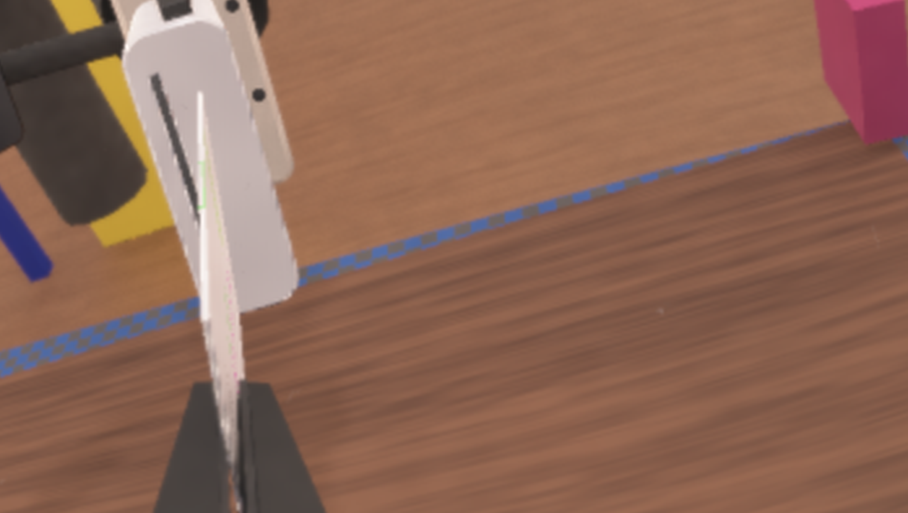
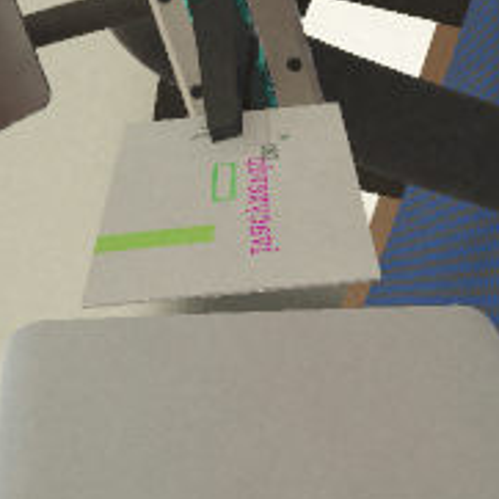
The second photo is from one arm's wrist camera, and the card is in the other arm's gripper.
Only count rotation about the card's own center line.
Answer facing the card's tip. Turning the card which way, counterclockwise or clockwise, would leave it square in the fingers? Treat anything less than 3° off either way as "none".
counterclockwise
